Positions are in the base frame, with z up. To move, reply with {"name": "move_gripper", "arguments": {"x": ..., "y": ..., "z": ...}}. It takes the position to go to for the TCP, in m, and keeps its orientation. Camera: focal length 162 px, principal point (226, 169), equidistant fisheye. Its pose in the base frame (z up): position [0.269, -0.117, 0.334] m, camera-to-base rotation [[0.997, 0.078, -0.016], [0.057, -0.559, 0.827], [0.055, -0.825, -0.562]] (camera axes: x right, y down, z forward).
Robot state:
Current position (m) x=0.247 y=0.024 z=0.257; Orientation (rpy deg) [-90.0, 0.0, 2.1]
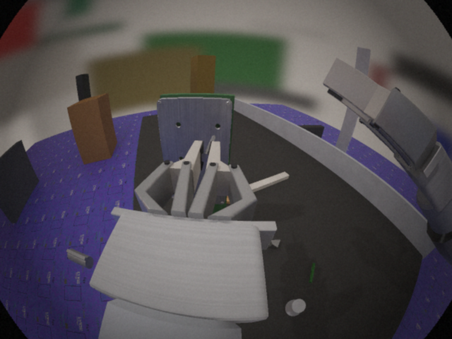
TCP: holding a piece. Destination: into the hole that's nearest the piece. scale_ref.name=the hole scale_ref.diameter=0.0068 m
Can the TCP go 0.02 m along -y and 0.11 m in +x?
{"name": "move_gripper", "arguments": {"x": 0.357, "y": 0.004, "z": 0.257}}
